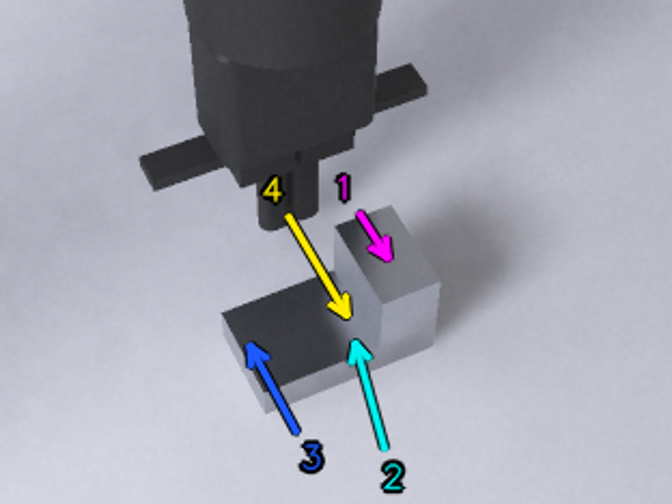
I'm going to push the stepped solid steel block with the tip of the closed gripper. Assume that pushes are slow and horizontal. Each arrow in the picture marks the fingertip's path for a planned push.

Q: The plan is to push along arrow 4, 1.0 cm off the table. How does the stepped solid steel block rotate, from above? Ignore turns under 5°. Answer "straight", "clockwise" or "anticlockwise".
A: straight
